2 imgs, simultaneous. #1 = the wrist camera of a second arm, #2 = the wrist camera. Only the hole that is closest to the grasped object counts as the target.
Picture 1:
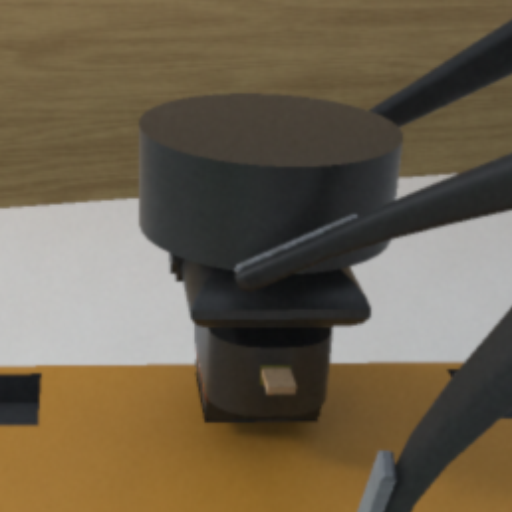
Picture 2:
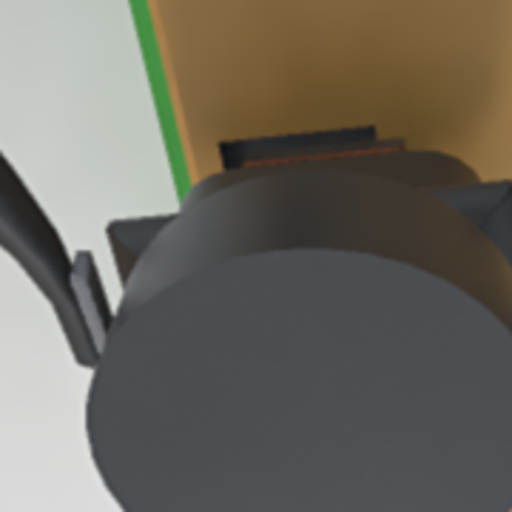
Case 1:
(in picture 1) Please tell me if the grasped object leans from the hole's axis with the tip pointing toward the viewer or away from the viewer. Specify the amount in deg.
0°
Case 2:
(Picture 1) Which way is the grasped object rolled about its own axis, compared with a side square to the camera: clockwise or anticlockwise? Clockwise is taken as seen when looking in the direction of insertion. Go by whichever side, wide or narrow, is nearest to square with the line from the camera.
anticlockwise
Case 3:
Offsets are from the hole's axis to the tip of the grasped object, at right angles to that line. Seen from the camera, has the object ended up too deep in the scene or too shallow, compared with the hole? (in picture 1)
Too shallow
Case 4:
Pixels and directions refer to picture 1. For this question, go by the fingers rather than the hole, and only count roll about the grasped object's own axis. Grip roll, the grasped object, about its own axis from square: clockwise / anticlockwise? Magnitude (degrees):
9° anticlockwise
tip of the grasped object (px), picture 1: [255, 394]
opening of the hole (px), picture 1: [254, 395]
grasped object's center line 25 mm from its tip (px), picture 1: [261, 295]
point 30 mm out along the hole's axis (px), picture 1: [261, 277]
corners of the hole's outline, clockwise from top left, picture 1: [195, 371], [300, 370], [318, 421], [204, 422]
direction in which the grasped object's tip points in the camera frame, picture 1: [-0.04, 0.84, 0.54]
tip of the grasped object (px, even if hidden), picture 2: [338, 212]
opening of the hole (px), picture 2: [308, 204]
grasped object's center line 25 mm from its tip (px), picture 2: [331, 287]
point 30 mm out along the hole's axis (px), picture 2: [296, 294]
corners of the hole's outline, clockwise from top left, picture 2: [216, 141], [375, 125], [394, 263], [247, 278]
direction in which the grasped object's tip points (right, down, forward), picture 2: [-0.03, -0.55, 0.83]
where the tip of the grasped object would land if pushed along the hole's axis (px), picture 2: [338, 204]
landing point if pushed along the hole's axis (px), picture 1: [254, 405]
